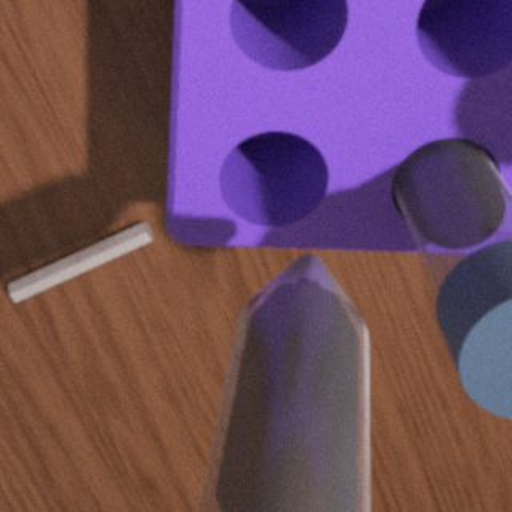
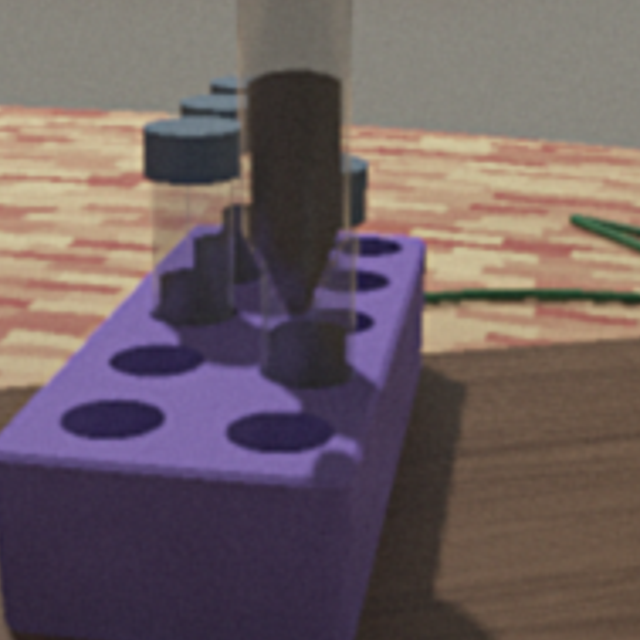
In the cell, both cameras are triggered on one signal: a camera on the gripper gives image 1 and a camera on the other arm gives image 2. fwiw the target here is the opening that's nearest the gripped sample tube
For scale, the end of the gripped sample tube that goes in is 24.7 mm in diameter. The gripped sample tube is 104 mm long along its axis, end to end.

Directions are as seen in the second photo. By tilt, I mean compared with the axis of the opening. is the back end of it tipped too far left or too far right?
left
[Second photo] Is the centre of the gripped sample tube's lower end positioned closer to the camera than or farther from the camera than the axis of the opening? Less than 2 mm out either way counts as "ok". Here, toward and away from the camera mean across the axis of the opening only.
Farther
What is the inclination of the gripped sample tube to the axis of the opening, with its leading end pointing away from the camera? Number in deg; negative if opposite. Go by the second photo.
11
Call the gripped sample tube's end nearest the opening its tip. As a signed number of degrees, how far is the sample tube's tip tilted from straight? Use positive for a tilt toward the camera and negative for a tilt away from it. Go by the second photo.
-11°
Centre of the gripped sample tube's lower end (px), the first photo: (309,265)
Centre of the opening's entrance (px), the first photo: (273,180)
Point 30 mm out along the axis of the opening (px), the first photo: (287,255)
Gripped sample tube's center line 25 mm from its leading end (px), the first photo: (301,348)
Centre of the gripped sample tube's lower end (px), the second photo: (297,312)
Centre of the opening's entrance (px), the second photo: (279,431)
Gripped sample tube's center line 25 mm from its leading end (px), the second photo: (295,218)
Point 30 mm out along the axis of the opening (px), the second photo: (280,314)
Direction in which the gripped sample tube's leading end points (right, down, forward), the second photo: [-0.04, 0.84, 0.54]
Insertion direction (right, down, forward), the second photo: [-0.05, 0.93, 0.36]
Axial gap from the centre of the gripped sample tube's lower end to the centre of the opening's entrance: 29.1 mm
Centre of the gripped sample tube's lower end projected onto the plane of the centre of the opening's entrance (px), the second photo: (296,424)
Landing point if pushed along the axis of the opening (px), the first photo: (293,192)
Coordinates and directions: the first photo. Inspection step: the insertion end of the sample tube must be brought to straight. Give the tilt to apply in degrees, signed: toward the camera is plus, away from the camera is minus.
3°
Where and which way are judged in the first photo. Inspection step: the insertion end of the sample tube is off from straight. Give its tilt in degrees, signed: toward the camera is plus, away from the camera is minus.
-3°
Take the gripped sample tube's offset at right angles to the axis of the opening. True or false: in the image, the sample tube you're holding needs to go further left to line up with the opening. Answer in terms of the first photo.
True
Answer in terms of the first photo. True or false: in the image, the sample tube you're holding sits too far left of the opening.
False
